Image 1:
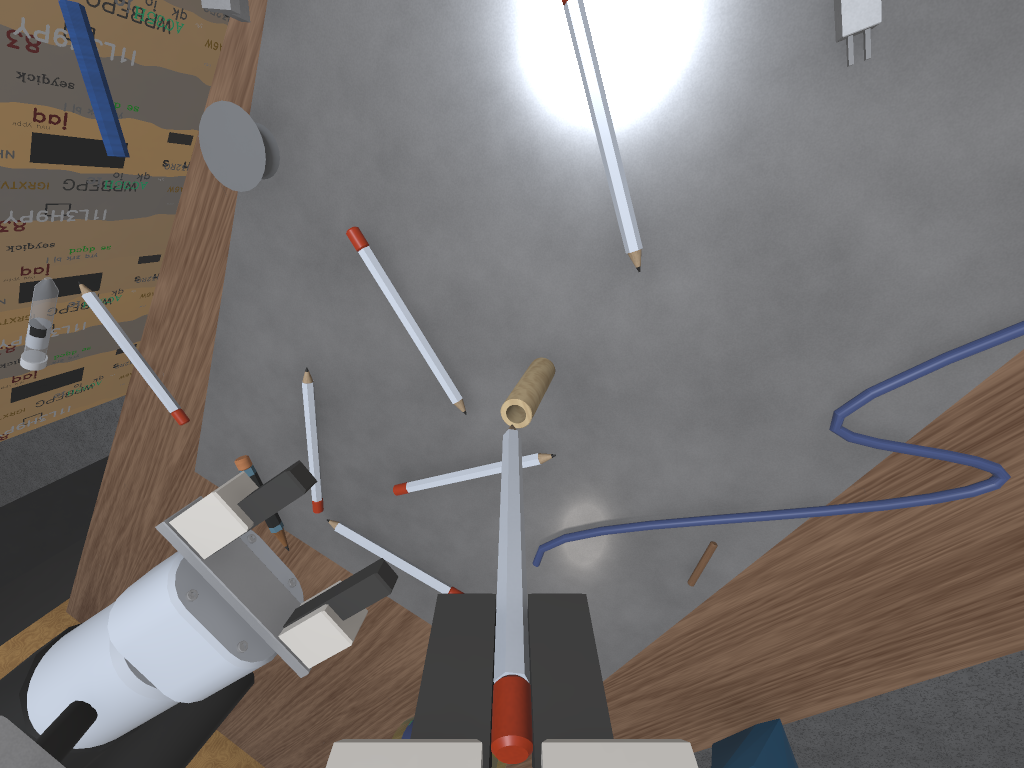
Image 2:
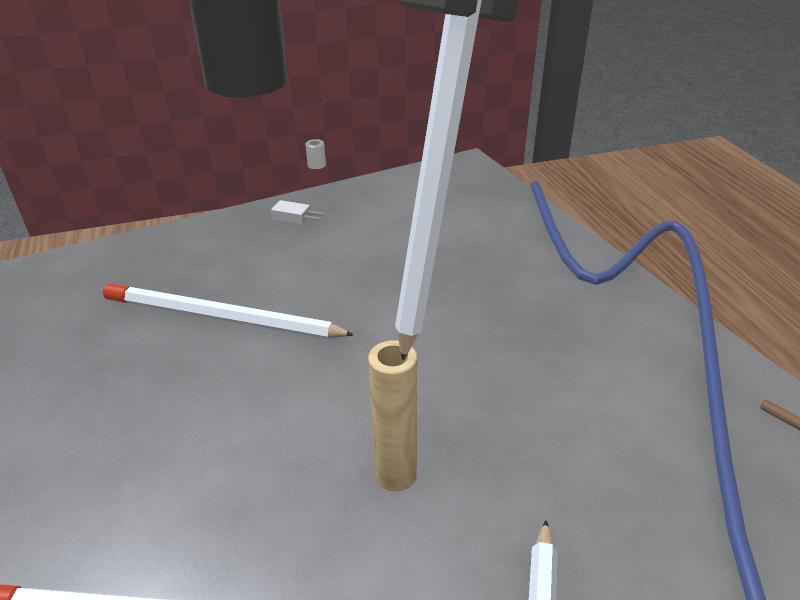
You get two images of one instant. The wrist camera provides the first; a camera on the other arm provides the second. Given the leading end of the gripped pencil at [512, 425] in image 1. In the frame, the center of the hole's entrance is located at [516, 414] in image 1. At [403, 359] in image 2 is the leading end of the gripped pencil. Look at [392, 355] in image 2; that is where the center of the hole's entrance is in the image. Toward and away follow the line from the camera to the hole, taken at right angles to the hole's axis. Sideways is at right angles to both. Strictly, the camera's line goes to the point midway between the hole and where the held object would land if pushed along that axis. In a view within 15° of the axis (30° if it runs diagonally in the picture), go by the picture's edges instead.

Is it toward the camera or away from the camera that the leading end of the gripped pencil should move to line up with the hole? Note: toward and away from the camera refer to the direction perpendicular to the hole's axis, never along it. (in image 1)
Toward

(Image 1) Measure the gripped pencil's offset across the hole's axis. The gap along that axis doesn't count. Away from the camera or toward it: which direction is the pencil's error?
Away from the camera.
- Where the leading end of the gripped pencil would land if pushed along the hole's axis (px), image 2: [403, 364]
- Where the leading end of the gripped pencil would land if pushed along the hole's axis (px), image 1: [513, 423]
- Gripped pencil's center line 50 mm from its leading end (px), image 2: [431, 192]

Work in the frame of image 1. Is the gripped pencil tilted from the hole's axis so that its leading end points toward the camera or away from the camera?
Away

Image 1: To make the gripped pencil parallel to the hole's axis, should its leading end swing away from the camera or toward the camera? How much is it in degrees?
Toward, 7°
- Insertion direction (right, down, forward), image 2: [0.01, 0.79, 0.61]
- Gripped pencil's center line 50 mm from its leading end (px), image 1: [512, 497]

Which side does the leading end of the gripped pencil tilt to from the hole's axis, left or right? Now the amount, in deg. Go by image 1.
Left, 14°
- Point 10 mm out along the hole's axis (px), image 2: [392, 330]
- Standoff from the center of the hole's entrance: 1.9 mm
